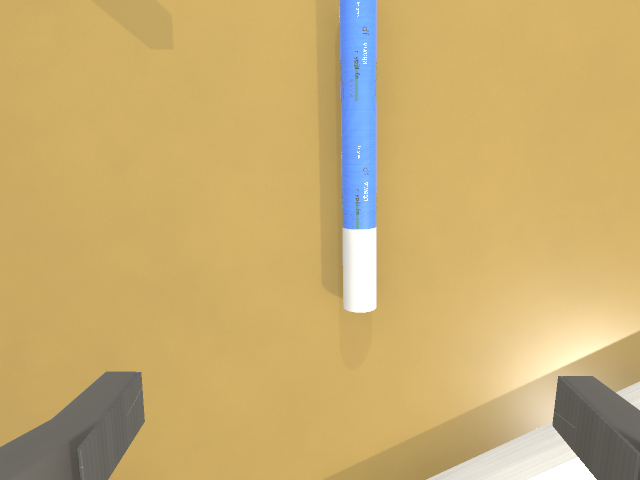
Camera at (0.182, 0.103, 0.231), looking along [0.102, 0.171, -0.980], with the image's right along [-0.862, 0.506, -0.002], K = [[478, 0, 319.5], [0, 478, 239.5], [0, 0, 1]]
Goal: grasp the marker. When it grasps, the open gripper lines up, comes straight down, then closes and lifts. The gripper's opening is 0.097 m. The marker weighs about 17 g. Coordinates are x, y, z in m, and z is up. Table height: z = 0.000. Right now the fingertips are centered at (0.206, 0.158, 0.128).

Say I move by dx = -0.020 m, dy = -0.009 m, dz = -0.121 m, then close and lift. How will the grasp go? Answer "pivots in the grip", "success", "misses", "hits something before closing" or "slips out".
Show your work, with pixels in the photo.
Open fingertips: (258, 229) and (462, 231)
Their height above the table: 0.008 m
Way in: clear.
The fingers overlap it by 0.009 m from their tips.
Width at the pads: 0.015 m
Once gripped, the pads press on it head-on.
Weight: about 17 g
Center of mass: (358, 163), 0.031 m horizontally from the middle of where it's gripped
The pads can hold that.
Answer: success
